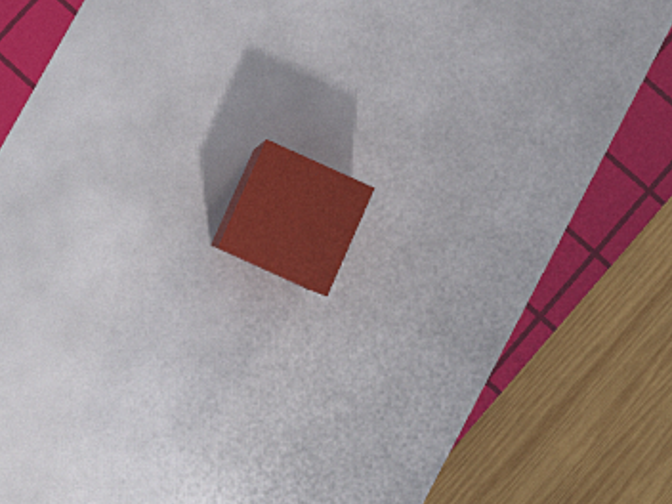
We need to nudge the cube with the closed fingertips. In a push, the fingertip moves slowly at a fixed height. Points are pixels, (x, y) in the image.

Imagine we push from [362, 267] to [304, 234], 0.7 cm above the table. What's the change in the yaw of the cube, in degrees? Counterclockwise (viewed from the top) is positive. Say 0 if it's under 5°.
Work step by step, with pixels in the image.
In the image, it goes mostly left.
The center of mass is at [287, 218]. Projected to the push's height, it's at [282, 219].
The push's line passes through the center of mass.
Pushing left, through the center of mass, slides it with almost no turn.
Answer: 0
